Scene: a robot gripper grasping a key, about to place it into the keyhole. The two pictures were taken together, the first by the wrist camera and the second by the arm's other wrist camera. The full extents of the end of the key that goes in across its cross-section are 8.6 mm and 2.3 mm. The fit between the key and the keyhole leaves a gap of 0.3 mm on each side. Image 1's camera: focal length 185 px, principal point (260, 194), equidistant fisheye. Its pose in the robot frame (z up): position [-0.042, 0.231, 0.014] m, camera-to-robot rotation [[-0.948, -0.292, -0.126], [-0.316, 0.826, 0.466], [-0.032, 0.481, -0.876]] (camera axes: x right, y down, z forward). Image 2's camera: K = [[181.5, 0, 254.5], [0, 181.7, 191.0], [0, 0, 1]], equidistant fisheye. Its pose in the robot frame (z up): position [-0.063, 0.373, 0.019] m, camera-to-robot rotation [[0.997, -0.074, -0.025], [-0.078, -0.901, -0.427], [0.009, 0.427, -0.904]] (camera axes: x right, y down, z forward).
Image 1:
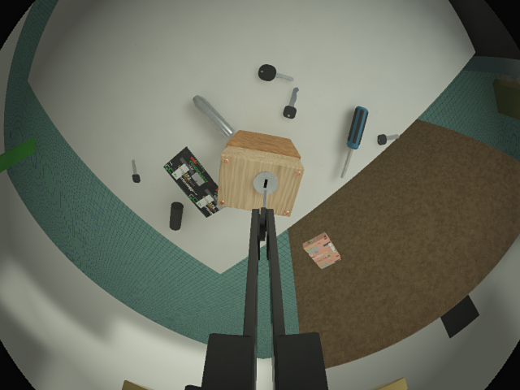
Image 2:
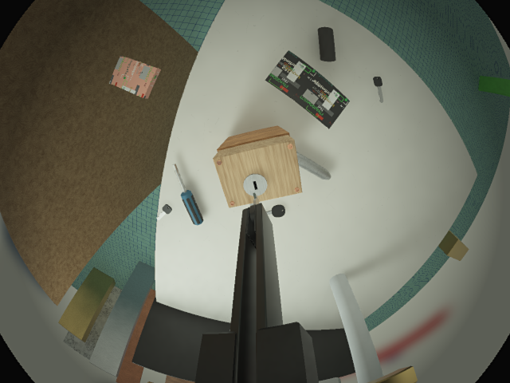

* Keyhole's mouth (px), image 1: (265, 183)
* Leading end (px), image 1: (265, 192)
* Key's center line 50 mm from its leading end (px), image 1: (262, 232)
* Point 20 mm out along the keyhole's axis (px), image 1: (265, 193)
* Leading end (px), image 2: (255, 195)
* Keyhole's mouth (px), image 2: (255, 185)
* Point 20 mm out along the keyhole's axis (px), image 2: (255, 194)
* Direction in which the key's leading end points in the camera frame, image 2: [-0.03, -0.38, 0.92]
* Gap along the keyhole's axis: 20 mm
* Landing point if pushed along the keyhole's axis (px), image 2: (255, 186)
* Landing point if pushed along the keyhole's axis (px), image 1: (265, 182)
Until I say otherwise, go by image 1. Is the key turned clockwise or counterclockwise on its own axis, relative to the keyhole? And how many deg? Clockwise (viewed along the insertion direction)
Can't tell exactly from this view: probably between 7 degrees clockwise and 22 degrees counterclockwise. I'd look again from closer, or from another side.
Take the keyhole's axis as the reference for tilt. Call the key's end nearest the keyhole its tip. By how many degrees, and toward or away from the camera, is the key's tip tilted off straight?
2 degrees, toward the camera.
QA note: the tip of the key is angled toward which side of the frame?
Right
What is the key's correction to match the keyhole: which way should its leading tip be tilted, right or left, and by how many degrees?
Left, 2 degrees
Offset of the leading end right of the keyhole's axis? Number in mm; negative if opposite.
0
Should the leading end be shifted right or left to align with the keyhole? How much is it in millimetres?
0 mm
